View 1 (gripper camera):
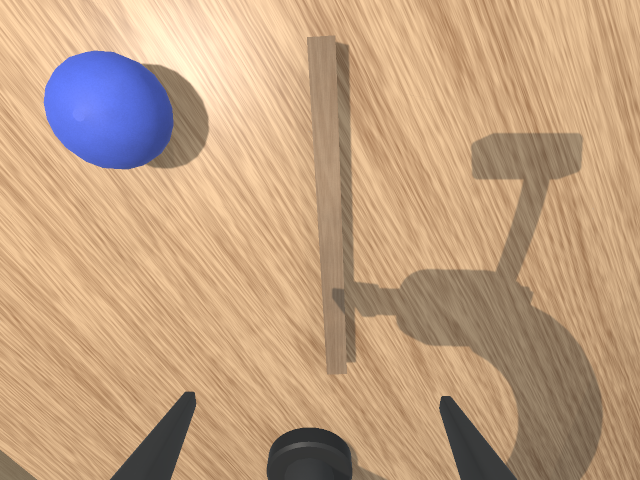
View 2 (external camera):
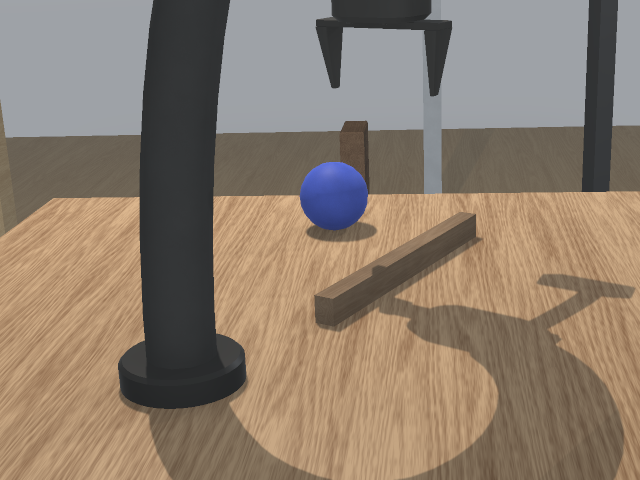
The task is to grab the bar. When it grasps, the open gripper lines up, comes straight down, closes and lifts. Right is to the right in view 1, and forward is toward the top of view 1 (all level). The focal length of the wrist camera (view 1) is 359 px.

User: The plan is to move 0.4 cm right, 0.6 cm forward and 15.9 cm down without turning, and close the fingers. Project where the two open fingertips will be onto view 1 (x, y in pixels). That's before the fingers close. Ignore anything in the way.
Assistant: (264, 240) and (385, 242)

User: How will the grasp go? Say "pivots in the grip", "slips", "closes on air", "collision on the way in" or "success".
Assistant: success

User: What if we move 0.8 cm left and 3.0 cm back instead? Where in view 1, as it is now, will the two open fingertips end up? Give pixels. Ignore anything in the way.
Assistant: (186, 452) and (413, 456)

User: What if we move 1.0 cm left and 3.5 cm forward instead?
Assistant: (155, 323) and (423, 328)

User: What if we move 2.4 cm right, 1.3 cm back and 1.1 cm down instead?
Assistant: (263, 401) and (484, 405)

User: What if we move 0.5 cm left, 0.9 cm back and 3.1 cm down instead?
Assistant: (207, 362) and (407, 366)
